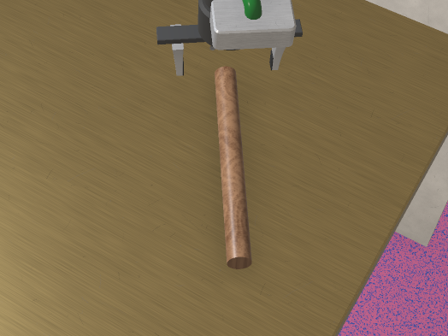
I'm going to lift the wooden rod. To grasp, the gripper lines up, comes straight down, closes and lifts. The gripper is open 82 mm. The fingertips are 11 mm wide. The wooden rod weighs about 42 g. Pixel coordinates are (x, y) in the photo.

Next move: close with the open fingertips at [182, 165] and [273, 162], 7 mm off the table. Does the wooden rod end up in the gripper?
Yes
